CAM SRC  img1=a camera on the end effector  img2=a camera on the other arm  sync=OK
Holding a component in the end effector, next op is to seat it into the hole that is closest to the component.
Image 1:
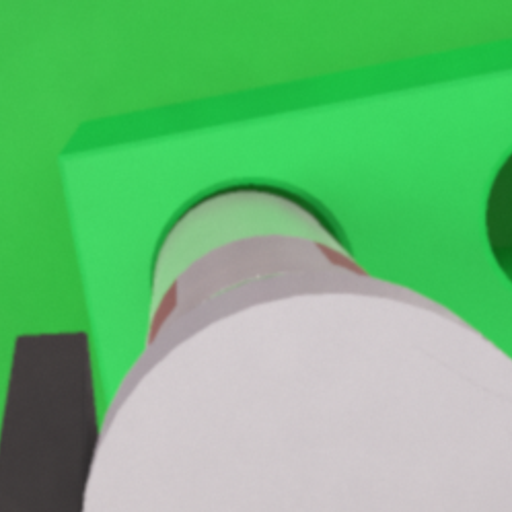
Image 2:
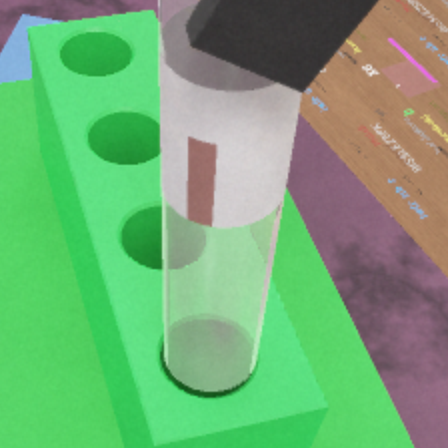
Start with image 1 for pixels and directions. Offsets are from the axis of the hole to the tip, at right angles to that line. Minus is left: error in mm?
-0.8 mm
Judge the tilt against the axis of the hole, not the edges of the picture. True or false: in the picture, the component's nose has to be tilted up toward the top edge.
True
